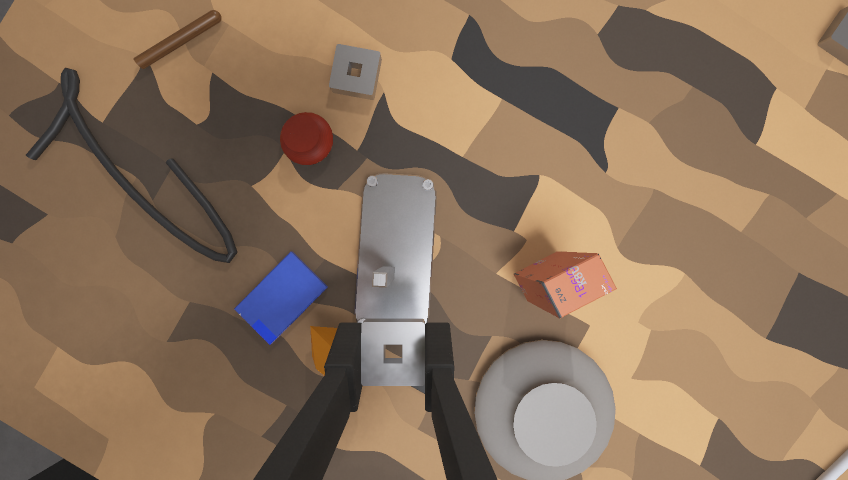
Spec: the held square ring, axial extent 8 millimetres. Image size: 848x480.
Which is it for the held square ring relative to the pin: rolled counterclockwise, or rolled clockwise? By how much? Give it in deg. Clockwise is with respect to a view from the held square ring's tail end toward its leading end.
Counterclockwise, 4 degrees
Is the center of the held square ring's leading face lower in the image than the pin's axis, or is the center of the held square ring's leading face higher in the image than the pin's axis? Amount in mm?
Lower, 27.6 mm
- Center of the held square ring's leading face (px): (394, 348)
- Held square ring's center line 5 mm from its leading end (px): (393, 352)
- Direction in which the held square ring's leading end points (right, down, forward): [0.00, 0.01, 1.00]
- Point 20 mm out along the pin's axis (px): (373, 284)
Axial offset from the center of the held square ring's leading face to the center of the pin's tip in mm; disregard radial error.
Hard to tell from nearly end-on: probably 2 to 20 mm. A side view would help.
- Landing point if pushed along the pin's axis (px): (396, 342)
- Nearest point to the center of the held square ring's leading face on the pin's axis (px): (376, 282)
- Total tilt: 0 degrees
